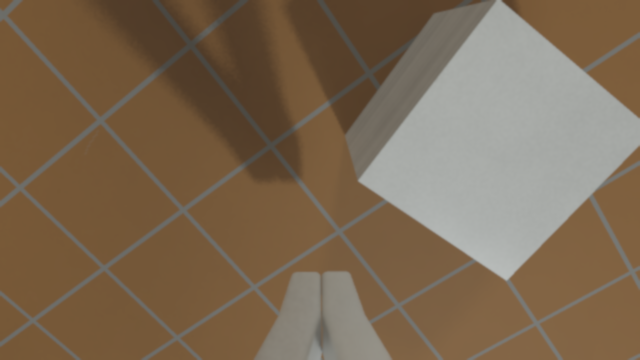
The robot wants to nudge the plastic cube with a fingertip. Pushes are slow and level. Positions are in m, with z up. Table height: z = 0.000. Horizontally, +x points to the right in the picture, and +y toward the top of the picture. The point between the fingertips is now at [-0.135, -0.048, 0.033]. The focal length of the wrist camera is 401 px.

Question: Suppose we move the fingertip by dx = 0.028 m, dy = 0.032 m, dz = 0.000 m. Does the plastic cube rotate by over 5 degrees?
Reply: No

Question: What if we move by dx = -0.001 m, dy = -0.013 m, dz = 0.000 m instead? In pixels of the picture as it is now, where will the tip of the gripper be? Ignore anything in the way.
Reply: [318, 335]
